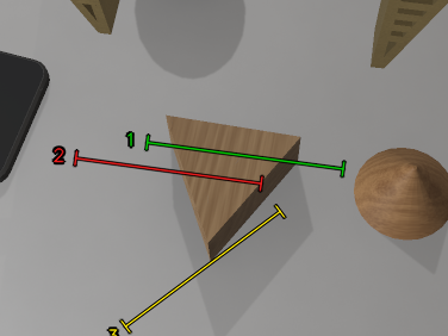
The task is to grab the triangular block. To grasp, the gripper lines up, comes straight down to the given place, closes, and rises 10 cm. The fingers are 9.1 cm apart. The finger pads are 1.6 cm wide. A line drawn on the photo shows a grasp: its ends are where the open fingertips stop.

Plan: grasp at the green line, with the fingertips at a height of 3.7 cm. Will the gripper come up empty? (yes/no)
yes
